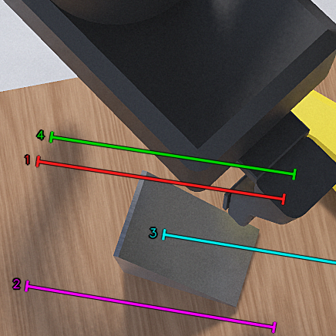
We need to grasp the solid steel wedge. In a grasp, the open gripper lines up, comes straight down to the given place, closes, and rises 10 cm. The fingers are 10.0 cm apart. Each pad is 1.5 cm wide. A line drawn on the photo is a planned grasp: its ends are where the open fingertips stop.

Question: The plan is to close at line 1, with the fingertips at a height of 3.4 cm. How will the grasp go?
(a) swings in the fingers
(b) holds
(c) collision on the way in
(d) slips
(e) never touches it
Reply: a
